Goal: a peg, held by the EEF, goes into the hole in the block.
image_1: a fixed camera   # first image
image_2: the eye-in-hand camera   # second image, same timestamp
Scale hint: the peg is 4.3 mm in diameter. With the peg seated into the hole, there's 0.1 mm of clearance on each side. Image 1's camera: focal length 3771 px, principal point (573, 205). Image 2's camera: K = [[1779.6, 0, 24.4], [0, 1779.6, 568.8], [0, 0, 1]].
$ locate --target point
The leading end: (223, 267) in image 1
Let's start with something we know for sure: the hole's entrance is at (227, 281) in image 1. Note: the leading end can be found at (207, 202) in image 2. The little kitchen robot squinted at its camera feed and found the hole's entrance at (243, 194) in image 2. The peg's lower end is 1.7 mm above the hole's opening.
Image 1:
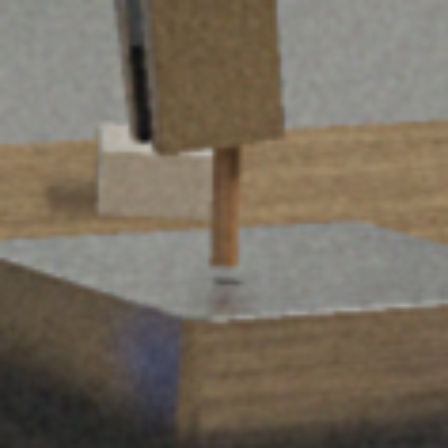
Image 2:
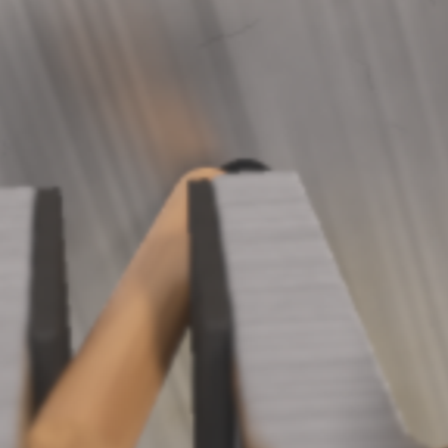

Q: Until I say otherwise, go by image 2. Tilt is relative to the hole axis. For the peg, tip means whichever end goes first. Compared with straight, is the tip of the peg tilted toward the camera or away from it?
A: The tip is tilted 4.2° away from the camera.
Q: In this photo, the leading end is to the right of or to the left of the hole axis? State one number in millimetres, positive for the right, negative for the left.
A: -2
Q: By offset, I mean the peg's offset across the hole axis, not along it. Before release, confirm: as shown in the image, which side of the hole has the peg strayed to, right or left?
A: Left
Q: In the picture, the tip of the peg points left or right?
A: right
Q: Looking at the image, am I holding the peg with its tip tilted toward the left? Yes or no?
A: No
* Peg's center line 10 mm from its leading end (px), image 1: (226, 200)
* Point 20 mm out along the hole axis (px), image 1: (234, 149)
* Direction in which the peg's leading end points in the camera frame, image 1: [-0.03, 1.00, -0.04]
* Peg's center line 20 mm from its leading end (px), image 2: (154, 303)
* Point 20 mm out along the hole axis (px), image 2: (271, 303)
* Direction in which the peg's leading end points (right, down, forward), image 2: [0.22, -0.44, 0.87]
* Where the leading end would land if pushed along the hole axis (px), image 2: (205, 194)
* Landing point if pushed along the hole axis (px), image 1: (223, 279)
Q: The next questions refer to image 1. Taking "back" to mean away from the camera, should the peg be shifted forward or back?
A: forward
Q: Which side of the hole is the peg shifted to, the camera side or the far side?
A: The far side, 2 mm.
